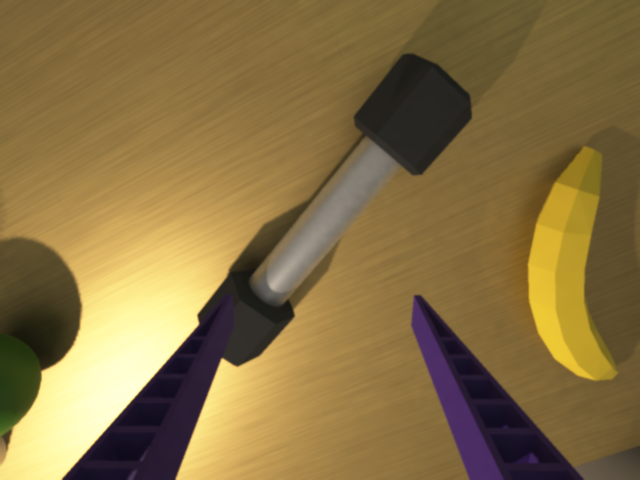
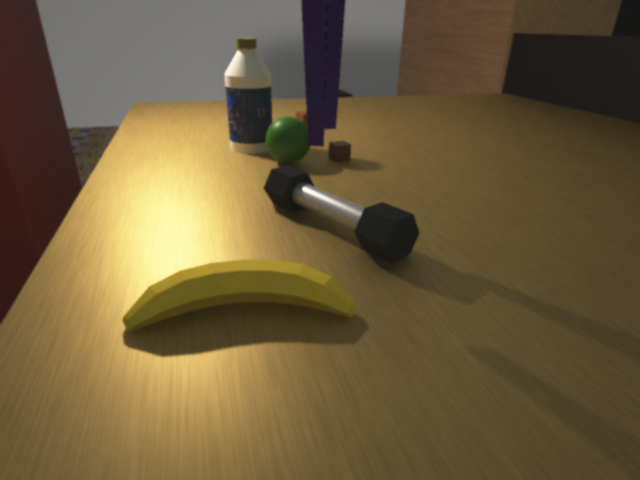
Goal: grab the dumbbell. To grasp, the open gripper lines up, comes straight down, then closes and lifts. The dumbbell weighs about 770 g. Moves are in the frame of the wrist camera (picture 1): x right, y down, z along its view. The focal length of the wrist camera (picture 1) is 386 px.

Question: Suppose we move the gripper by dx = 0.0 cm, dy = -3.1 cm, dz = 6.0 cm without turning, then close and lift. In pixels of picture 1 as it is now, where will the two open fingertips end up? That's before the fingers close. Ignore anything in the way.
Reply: [259, 230] and [386, 230]

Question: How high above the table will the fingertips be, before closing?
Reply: 2.2 cm

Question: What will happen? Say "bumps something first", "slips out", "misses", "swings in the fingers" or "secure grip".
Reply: slips out

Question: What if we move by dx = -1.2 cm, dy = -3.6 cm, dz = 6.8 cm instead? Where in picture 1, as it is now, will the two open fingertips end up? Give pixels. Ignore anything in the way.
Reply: [238, 222] and [360, 222]

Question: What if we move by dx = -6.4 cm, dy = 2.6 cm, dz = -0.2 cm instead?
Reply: [58, 381] and [239, 382]

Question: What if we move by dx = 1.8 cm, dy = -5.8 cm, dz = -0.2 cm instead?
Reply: [281, 153] and [463, 153]
